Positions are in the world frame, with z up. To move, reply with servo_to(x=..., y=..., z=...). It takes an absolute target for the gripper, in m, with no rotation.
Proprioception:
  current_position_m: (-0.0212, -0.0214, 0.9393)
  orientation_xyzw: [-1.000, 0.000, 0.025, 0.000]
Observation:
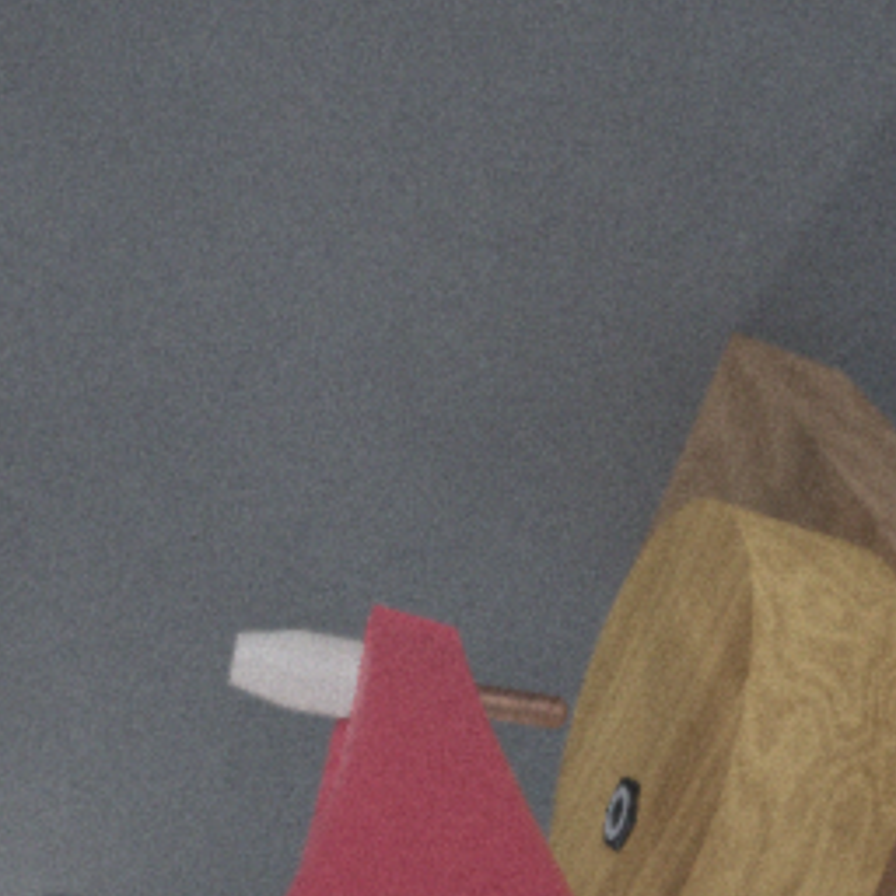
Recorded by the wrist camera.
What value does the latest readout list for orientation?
[-1.000, 0.000, 0.025, 0.000]
